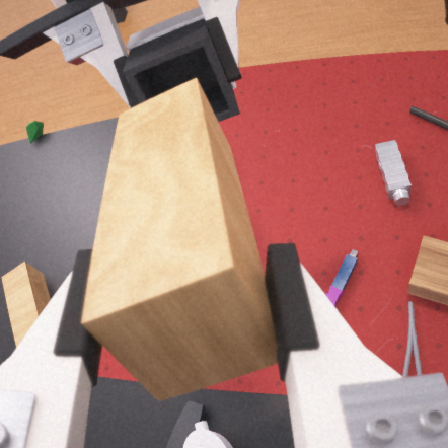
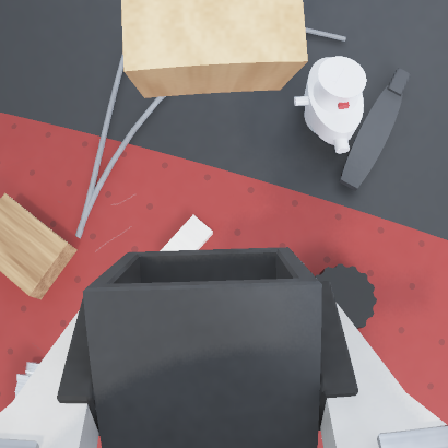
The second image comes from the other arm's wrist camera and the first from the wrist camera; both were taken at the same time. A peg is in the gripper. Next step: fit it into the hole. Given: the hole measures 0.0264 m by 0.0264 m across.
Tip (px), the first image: (176, 130)
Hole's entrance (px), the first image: (182, 92)
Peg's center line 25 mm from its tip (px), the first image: (178, 170)
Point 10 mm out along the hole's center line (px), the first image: (182, 102)
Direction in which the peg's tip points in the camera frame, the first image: [-0.08, -0.60, 0.80]
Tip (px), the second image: (214, 80)
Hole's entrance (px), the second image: (204, 263)
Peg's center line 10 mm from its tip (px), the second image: (210, 23)
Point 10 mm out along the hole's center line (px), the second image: (202, 203)
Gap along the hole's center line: 30.2 mm
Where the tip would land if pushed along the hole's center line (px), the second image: (219, 263)
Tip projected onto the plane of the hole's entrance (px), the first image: (176, 95)
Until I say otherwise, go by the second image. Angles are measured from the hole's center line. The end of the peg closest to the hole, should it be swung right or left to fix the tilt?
It should be swung left.
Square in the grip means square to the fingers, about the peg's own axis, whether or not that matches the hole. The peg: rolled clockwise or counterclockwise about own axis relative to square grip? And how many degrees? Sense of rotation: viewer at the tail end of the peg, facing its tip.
23° counterclockwise
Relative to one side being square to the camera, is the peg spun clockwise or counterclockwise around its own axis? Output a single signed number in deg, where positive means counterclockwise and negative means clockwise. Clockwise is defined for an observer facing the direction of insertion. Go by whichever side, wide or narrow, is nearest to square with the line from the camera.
2
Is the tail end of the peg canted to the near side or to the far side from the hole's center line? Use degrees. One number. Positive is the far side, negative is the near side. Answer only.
0
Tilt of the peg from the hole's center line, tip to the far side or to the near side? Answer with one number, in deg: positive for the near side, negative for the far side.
0
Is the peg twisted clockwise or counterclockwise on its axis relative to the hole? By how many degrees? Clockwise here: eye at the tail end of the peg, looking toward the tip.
2° counterclockwise
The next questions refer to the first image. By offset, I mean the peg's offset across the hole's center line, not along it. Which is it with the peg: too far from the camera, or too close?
Too far from the camera, 1.0 mm.
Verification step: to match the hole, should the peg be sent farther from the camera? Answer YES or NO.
NO
